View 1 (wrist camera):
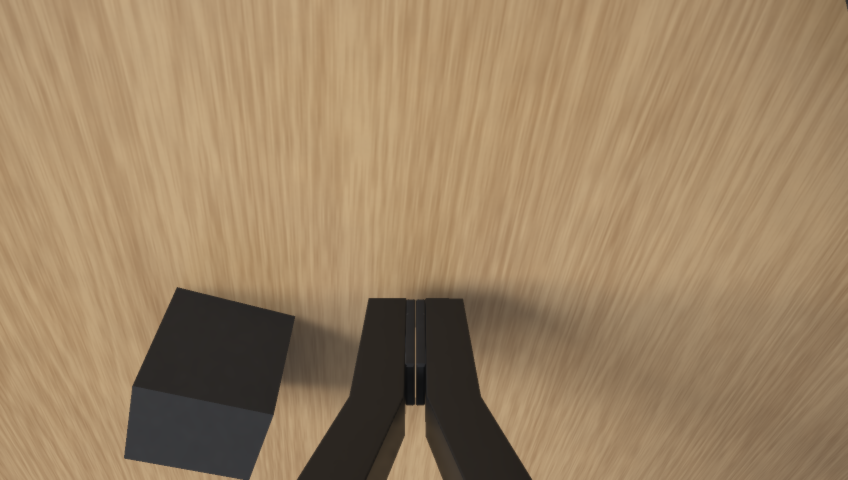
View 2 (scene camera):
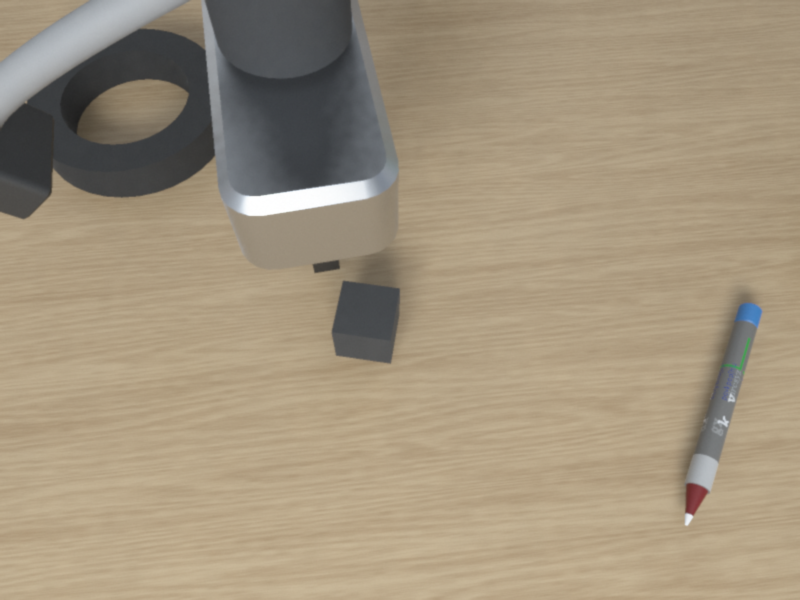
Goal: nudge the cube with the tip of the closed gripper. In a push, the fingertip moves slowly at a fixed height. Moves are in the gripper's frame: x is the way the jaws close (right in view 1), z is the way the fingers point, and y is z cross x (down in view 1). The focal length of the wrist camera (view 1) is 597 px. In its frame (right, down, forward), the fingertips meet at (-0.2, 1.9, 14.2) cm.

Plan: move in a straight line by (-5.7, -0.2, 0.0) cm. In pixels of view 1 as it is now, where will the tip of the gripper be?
(170, 312)

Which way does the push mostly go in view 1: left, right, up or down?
left

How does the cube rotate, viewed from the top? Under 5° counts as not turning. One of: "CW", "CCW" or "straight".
CCW
